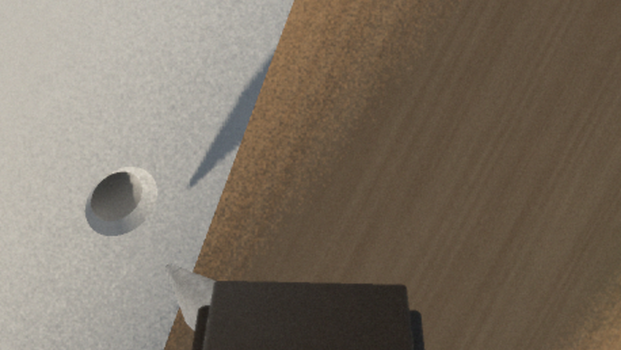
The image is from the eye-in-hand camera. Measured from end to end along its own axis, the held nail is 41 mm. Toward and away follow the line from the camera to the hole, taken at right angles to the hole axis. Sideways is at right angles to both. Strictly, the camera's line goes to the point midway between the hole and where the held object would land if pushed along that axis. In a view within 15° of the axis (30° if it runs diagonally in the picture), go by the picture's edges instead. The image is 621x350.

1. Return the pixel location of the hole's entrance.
[121, 201]

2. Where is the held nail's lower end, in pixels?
[168, 267]

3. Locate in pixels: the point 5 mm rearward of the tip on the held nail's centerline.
[190, 289]

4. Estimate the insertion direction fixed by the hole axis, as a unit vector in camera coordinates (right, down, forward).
[-0.59, -0.45, 0.67]

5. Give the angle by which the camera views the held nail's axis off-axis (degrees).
43

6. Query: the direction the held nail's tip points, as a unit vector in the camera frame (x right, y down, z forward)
[-0.59, -0.42, 0.69]

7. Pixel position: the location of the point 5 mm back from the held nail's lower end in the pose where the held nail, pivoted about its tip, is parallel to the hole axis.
[191, 290]

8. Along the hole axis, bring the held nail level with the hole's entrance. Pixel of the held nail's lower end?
[144, 241]

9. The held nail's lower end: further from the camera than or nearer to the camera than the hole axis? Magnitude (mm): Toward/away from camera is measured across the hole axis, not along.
6.7 mm further

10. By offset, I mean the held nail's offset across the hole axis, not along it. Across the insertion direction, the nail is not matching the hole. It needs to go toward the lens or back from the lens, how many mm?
Toward the lens, 6.7 mm.
